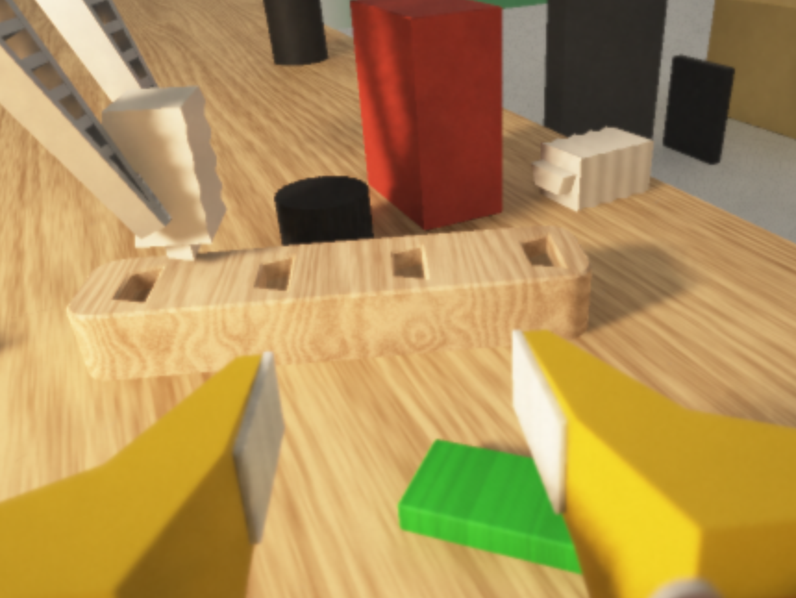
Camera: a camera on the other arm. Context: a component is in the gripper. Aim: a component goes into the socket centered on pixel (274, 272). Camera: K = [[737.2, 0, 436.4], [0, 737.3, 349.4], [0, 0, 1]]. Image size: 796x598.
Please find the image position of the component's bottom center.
[187, 246]
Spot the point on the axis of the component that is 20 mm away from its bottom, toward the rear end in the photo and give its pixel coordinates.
[173, 185]
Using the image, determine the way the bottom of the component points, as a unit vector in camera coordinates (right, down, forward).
[0.03, 0.84, 0.54]
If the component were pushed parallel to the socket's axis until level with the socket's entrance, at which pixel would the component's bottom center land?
[189, 253]
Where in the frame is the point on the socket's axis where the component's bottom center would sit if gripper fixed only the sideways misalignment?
[273, 265]
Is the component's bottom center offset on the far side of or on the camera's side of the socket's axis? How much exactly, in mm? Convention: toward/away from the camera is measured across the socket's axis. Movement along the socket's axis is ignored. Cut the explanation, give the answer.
24.8 mm to the far side
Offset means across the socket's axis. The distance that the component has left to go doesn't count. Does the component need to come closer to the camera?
Yes.
